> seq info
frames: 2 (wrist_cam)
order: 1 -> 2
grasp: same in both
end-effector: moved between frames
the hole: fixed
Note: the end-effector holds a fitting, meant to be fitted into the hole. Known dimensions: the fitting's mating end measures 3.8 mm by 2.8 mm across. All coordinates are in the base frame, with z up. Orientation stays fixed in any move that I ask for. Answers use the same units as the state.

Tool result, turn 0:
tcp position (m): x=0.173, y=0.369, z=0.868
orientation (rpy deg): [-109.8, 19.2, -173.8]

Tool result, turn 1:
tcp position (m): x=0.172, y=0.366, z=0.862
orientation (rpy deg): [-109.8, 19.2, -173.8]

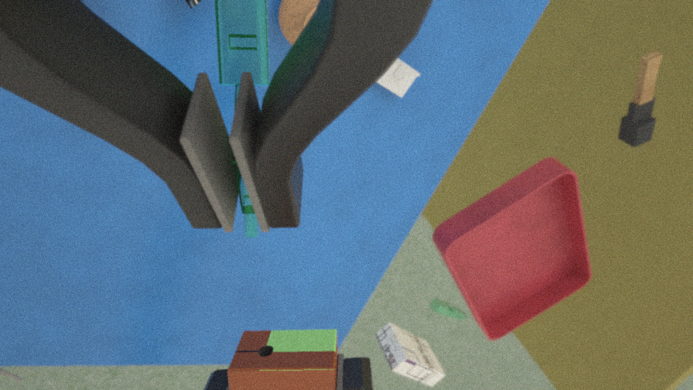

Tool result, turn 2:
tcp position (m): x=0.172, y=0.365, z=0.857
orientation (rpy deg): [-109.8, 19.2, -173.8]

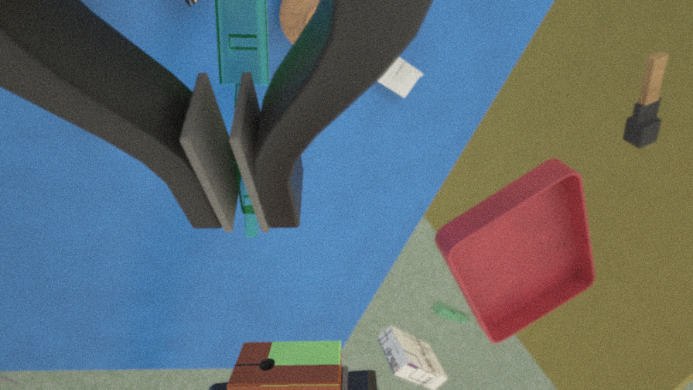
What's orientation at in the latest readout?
[-109.8, 19.2, -173.8]
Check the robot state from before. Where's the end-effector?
x=0.172, y=0.365, z=0.857
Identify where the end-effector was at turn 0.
x=0.173, y=0.369, z=0.868
